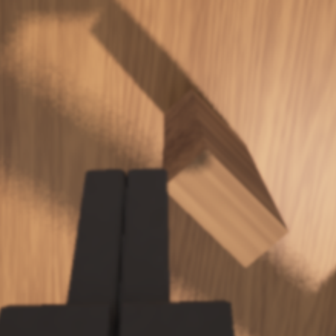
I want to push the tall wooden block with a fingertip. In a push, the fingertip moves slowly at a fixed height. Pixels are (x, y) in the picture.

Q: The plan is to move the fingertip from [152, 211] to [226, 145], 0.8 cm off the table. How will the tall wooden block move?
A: It slides, and turns counterclockwise by about 50° (seen from above).
